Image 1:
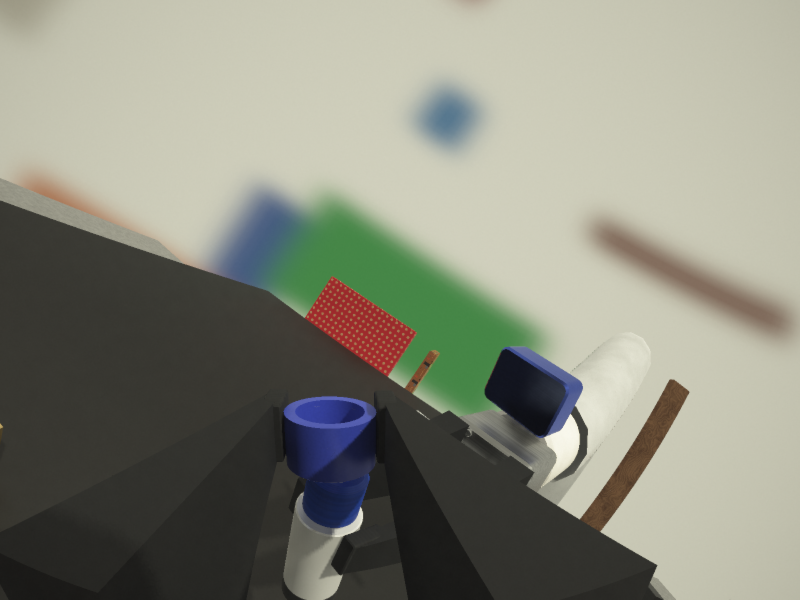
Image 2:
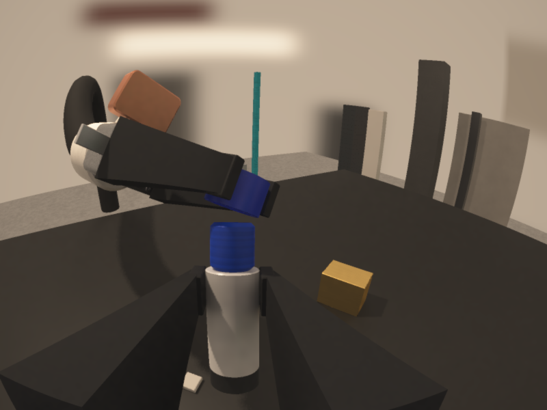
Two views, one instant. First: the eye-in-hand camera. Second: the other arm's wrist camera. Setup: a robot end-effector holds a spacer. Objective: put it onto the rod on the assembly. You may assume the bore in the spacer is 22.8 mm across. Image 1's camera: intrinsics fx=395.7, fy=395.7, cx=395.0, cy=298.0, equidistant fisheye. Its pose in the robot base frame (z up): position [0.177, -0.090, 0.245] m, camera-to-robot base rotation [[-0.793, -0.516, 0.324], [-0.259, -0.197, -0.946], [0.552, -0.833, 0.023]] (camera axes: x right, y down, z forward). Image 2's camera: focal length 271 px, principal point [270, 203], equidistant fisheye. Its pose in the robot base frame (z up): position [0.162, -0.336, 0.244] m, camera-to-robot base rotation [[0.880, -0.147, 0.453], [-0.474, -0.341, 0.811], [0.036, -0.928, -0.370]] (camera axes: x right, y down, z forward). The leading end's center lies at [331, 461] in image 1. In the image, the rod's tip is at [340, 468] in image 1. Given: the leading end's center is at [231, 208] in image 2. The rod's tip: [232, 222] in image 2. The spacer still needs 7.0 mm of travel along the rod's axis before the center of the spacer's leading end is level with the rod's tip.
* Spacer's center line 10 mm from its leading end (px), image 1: [330, 435]
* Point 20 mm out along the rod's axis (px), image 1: [351, 426]
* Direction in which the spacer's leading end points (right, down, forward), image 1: [-0.03, 1.00, 0.07]
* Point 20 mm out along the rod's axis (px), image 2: [233, 182]
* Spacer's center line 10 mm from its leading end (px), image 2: [237, 190]
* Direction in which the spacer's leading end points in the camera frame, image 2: [-0.32, 0.94, -0.11]
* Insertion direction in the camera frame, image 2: [-0.01, 1.00, -0.05]
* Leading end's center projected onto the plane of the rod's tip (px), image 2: [230, 222]
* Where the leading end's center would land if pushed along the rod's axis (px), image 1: [327, 475]
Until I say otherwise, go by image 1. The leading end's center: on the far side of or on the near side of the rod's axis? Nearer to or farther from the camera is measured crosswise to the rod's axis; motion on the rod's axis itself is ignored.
Near side
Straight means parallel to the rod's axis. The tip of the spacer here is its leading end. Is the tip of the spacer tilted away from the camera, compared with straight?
No
